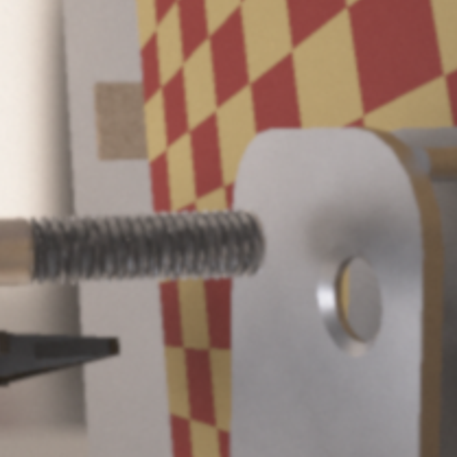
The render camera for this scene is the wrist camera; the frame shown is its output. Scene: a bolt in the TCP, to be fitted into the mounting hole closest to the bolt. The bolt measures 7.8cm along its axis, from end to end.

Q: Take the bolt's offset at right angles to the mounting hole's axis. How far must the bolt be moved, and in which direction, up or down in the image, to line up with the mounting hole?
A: 9.6 mm down

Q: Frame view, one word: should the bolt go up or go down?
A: down

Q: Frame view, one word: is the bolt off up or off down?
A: up

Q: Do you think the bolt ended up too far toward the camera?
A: No

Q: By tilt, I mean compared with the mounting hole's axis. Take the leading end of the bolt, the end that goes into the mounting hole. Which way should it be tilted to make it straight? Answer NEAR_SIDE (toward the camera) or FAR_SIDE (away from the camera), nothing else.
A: NEAR_SIDE

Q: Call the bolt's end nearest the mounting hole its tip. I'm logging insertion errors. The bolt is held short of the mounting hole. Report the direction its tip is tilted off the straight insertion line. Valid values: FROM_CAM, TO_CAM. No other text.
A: FROM_CAM
